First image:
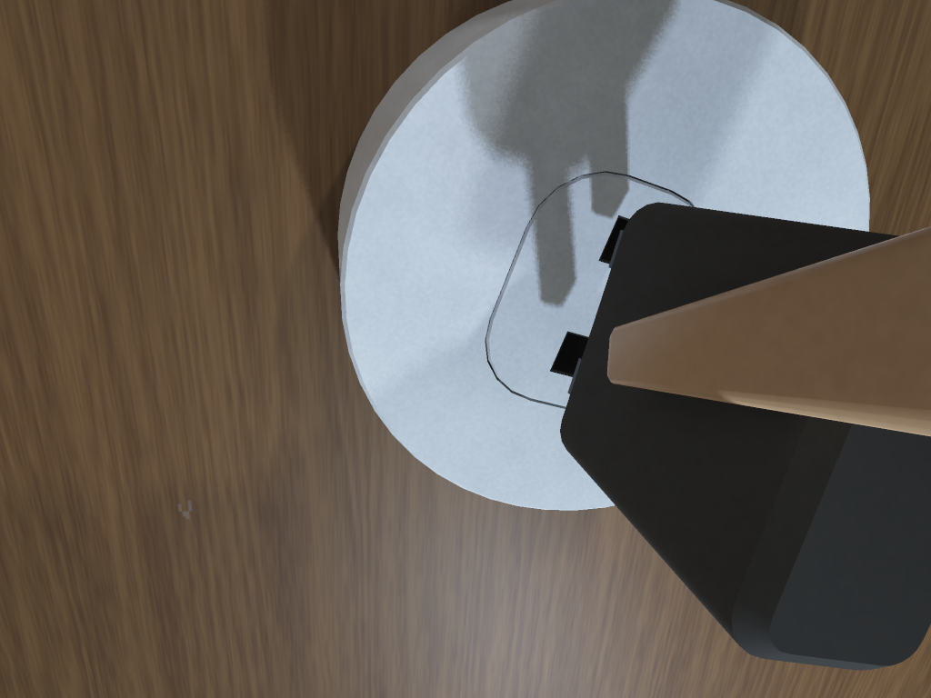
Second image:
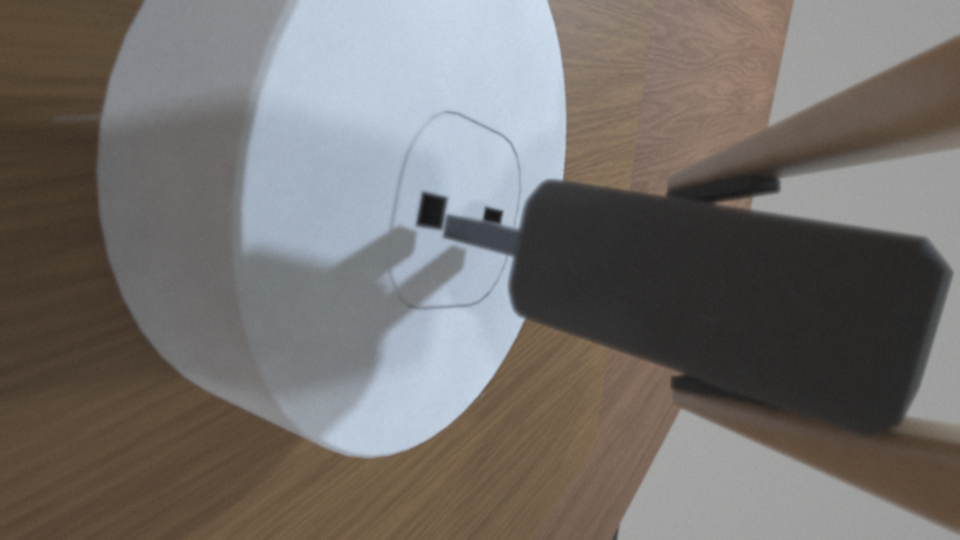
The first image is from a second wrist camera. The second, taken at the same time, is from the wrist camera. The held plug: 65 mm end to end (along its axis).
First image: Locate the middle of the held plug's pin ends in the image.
[603, 315]
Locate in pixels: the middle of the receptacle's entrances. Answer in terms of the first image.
[597, 301]
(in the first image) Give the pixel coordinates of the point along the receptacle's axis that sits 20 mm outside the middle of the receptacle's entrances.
[641, 350]
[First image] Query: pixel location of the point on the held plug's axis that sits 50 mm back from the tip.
[795, 420]
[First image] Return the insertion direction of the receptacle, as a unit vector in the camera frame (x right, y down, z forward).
[-0.17, -0.43, 0.89]
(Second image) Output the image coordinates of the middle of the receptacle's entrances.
[464, 217]
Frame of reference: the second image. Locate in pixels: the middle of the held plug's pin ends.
[495, 232]
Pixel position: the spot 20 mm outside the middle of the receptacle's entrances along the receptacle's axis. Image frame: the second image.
[563, 237]
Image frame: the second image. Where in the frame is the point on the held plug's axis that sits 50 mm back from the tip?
[789, 303]
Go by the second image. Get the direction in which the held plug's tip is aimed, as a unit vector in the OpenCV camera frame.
[-0.75, -0.23, 0.62]
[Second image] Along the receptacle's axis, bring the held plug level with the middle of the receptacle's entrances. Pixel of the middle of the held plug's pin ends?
[463, 225]
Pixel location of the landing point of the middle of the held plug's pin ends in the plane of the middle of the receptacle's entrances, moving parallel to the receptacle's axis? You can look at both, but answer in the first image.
[589, 300]
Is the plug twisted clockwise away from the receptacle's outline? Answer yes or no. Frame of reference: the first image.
No
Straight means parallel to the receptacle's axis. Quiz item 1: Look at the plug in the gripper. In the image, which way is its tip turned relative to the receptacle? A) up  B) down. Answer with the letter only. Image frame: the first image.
B
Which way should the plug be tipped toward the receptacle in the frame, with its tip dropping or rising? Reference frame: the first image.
rising
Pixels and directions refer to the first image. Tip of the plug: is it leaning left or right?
Left.
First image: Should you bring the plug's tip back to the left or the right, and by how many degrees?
The right, 2°
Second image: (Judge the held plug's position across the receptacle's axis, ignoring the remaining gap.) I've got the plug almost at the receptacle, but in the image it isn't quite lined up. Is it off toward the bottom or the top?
bottom
